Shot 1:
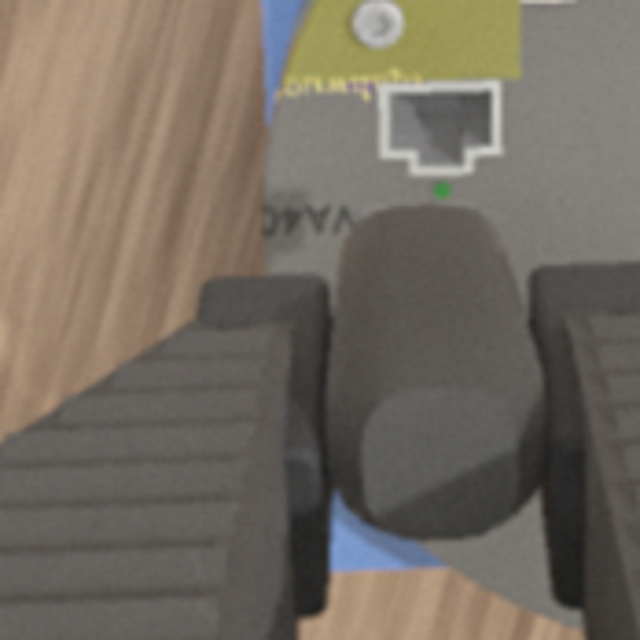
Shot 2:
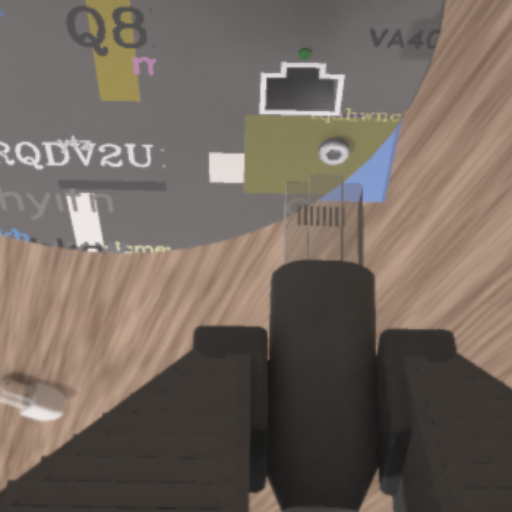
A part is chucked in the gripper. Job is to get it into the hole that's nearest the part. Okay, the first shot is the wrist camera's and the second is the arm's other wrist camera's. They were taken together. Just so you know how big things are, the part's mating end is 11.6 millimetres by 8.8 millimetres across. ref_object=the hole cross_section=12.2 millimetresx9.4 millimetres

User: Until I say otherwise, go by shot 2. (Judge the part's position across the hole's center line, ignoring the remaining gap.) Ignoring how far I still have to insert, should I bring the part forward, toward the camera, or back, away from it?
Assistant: I should bring it back.
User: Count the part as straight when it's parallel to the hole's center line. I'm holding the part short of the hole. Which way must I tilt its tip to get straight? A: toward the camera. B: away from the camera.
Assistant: B
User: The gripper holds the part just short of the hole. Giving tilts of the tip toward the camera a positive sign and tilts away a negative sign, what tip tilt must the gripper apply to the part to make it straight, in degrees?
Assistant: -12°
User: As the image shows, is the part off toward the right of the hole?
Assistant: Yes
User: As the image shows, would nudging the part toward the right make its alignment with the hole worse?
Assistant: Yes
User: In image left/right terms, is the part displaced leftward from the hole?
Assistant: No
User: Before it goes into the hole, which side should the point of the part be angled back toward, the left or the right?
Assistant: It should be angled back toward the left.
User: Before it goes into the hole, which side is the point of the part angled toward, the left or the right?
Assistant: It's angled toward the right.
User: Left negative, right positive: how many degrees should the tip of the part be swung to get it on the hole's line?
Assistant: -3°
